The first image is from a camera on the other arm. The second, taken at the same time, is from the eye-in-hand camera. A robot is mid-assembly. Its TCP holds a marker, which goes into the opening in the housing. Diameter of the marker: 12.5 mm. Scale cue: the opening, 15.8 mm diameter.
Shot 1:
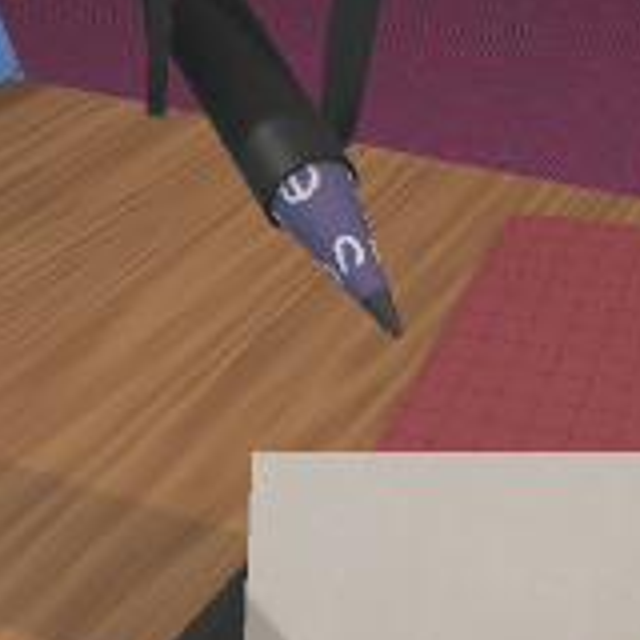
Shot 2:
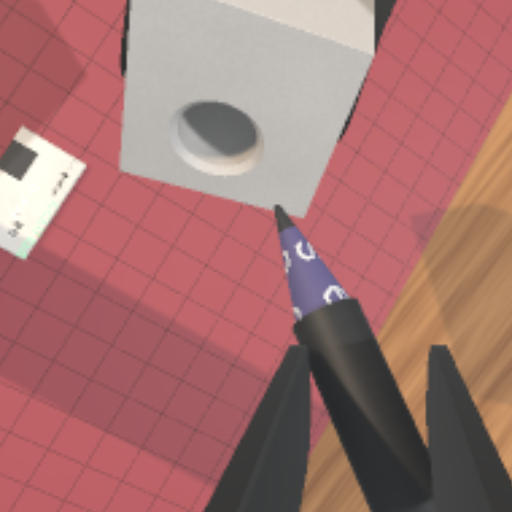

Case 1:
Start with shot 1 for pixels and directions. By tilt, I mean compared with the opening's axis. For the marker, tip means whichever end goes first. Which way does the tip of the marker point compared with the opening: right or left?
Right
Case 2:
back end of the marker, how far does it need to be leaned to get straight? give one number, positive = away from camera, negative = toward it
-12°
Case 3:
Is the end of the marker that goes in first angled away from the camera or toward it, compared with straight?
toward
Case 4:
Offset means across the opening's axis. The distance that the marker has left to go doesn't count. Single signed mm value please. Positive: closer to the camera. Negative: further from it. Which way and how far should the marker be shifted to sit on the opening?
-3.6
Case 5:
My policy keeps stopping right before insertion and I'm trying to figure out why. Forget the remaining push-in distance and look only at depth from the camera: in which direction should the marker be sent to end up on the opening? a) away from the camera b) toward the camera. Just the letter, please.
a
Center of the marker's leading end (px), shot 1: [398, 335]
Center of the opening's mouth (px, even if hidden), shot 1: [509, 488]
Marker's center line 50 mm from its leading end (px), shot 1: [217, 42]
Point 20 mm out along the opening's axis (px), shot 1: [508, 322]
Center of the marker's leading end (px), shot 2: [276, 206]
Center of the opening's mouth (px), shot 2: [216, 140]
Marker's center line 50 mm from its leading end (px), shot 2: [393, 467]
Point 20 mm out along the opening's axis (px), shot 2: [199, 214]
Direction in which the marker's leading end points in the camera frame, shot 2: [-0.41, -0.88, 0.24]
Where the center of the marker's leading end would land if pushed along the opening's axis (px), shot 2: [284, 143]
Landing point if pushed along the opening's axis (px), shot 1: [396, 484]
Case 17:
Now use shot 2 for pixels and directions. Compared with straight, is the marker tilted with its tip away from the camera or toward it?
It's tilted with its tip toward the camera.
